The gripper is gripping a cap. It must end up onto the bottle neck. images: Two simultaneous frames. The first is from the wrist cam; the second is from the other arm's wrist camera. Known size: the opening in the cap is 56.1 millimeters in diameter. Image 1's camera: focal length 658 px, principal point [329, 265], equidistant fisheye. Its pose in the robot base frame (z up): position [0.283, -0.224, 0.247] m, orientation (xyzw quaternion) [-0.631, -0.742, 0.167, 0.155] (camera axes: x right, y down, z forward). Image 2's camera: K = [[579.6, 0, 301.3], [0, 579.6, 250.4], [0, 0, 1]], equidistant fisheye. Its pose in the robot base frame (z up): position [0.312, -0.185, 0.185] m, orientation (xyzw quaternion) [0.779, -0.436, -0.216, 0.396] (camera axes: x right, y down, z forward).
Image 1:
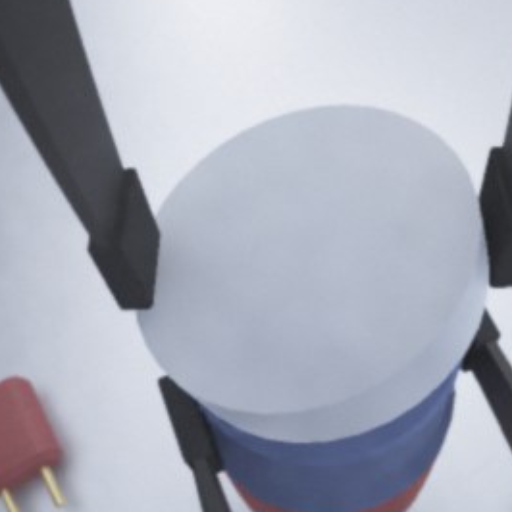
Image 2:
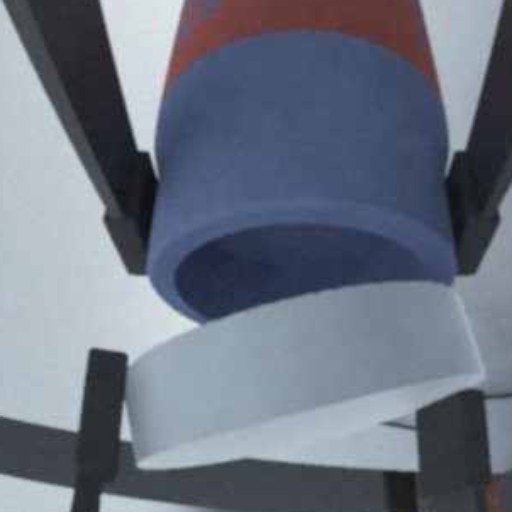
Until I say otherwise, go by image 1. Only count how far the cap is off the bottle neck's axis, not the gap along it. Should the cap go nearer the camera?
Yes
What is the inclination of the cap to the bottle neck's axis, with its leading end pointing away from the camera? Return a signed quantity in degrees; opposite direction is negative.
-1
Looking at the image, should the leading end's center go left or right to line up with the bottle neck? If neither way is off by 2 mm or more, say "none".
none
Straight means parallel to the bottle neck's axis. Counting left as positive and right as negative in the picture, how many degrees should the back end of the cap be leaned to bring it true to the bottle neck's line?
-16°
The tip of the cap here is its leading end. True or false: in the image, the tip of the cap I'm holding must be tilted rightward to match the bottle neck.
False
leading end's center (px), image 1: [320, 281]
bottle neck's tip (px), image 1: [321, 324]
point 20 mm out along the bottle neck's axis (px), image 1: [317, 267]
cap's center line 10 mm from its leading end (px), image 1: [302, 251]
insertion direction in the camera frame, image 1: [0.02, 0.54, 0.84]
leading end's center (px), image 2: [293, 351]
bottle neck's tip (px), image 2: [301, 291]
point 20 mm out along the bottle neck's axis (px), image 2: [301, 401]
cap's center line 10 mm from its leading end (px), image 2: [307, 406]
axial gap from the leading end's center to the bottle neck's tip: 10.2 mm
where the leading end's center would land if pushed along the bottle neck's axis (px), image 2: [293, 298]
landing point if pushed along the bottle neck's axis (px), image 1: [322, 309]
